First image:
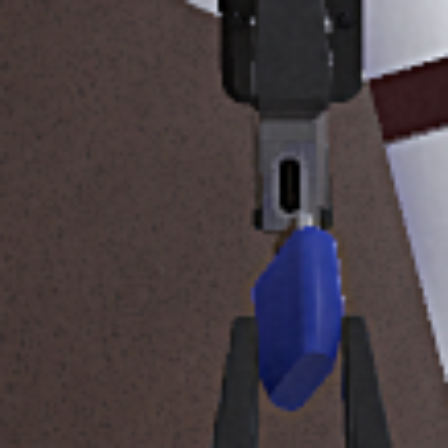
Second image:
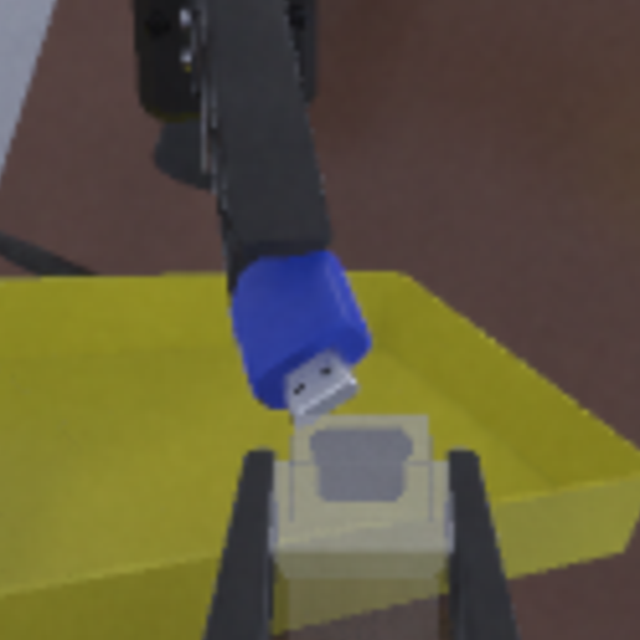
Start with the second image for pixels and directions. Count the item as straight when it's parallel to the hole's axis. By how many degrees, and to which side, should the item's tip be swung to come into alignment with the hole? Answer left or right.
13 degrees, left

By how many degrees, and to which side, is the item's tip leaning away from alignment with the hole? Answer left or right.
13 degrees, right

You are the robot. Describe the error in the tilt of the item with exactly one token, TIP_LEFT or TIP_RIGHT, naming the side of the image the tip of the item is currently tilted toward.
TIP_RIGHT

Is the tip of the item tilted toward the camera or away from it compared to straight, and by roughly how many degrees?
Away from the camera, 2°

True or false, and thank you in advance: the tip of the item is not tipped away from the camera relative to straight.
False

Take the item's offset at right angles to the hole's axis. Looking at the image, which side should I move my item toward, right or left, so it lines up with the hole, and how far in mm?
Right, 4 mm
